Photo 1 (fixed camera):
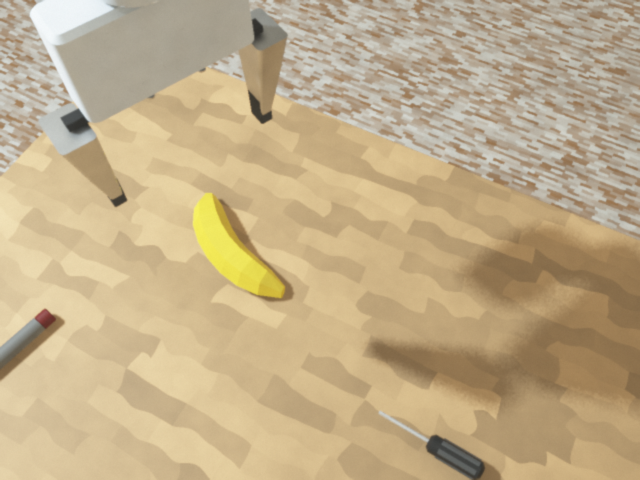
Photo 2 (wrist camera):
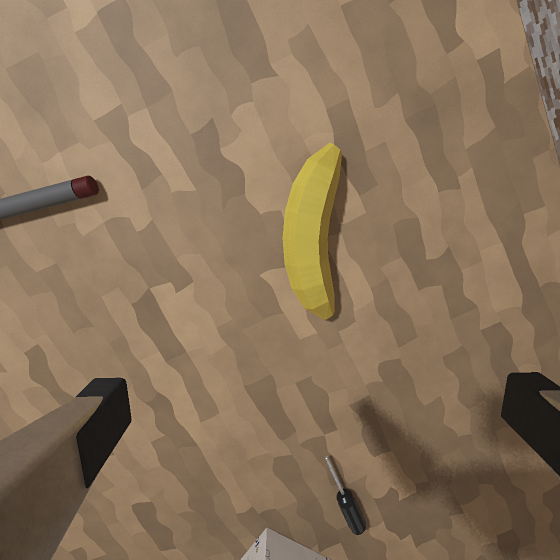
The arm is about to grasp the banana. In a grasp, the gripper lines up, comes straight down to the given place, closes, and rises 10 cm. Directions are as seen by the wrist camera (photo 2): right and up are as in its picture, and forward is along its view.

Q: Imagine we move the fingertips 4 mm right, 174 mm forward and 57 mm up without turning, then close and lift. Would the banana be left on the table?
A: No.

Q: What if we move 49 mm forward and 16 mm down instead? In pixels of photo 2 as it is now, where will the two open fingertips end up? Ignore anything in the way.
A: (180, 396) and (428, 393)

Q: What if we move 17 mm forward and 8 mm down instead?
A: (152, 405) and (469, 401)

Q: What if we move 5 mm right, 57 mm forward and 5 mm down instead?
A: (195, 366) and (431, 363)

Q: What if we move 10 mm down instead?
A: (129, 434) and (502, 429)
